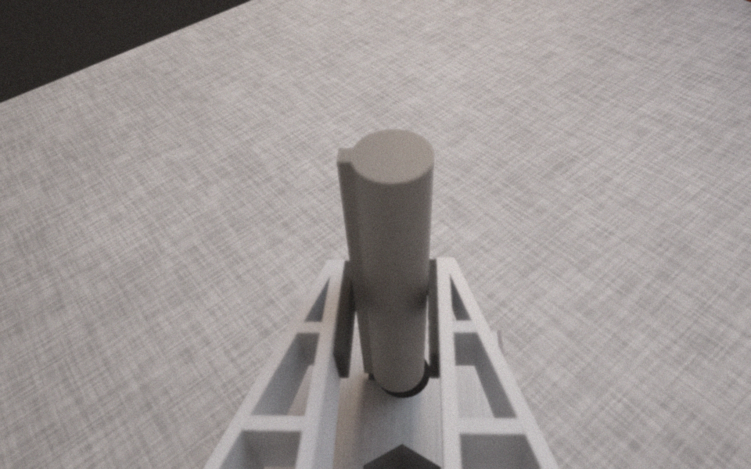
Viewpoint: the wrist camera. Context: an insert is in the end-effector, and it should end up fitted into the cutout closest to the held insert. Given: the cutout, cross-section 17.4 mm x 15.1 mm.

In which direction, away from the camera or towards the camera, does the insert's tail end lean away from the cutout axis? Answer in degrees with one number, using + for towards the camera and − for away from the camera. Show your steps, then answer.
Tip at (398, 368)
50 mm back along its center line: (395, 252)
If it were straight, that would be at (384, 252)
The difference has a component of 1.3 px towards the camera
At about 3.68 px/mm, that's 1.3 / 3.68 = 0.4 mm
Its tail end leans asin(0.4 / 50) = 0° that way
So: 0
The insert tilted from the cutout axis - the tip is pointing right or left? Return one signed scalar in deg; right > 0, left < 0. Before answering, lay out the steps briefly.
Tip at (398, 368)
50 mm back along its center line: (395, 252)
If it were straight, that would be at (384, 252)
The difference has a component of 11.0 px right
At about 4.82 px/mm, that's 11.0 / 4.82 = 2.3 mm
Its tail end leans asin(2.3 / 50) = 3° that way, so its tip points left
So: -3
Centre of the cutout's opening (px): (403, 372)
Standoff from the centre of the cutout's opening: 2.3 mm
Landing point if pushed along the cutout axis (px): (398, 372)
